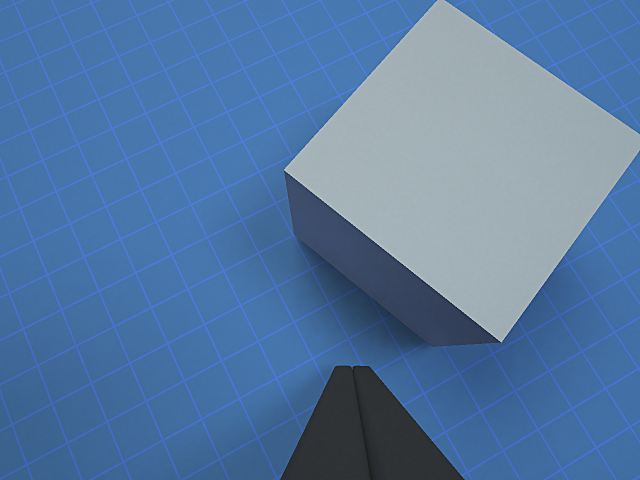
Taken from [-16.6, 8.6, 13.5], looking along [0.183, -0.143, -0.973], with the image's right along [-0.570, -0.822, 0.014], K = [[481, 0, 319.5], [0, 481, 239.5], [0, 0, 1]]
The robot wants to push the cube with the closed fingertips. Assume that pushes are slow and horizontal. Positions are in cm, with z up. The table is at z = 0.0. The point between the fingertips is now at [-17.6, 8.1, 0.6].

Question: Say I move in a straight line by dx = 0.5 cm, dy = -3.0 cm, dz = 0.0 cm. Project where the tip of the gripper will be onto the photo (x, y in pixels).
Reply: [430, 295]

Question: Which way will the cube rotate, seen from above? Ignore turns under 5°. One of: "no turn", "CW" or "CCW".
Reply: CCW
